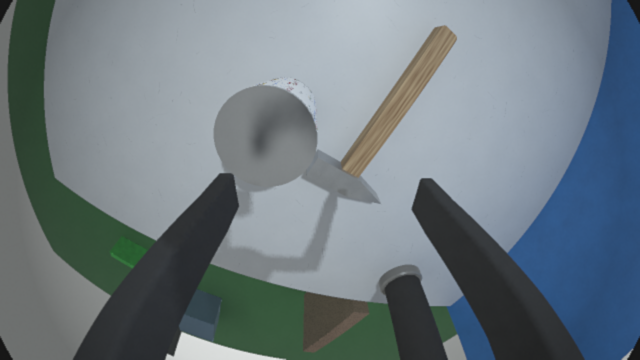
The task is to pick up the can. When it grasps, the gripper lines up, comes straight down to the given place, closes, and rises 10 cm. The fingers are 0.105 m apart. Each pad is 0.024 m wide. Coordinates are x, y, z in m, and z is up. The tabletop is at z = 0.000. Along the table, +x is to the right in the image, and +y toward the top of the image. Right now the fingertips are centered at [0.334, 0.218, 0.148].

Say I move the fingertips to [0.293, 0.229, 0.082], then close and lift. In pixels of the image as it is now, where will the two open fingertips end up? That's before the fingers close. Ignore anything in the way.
[214, 139] and [338, 140]

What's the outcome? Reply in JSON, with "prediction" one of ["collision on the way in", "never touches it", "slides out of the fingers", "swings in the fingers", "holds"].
{"prediction": "holds"}
